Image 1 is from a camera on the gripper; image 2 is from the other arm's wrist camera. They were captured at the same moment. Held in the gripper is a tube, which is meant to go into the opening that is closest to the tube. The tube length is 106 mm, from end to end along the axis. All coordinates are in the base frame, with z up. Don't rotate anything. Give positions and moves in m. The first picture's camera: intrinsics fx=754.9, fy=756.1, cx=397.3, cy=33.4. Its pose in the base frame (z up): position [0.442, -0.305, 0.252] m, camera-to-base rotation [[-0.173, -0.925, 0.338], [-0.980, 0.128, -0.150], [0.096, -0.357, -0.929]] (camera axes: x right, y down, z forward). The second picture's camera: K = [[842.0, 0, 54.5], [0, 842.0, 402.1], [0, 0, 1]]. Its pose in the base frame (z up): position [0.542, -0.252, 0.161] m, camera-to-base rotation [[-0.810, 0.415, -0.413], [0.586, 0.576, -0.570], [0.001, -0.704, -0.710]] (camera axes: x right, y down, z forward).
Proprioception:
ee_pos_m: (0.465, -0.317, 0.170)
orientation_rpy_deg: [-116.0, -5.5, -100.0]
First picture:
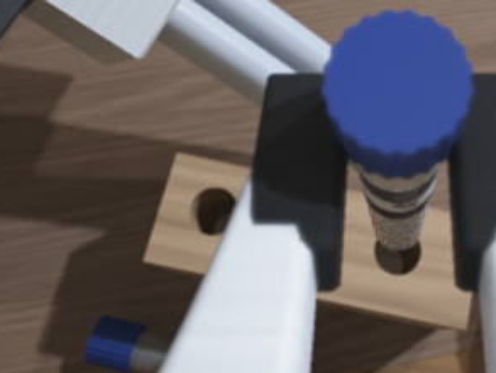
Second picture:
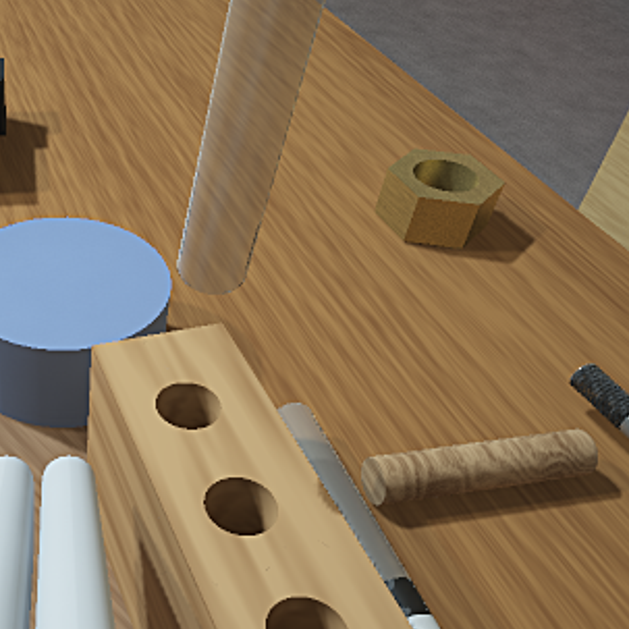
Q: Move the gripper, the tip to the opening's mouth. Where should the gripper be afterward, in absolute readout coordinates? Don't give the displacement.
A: (0.462, -0.320, 0.137)
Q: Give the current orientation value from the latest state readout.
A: [-116.0, -5.5, -100.0]
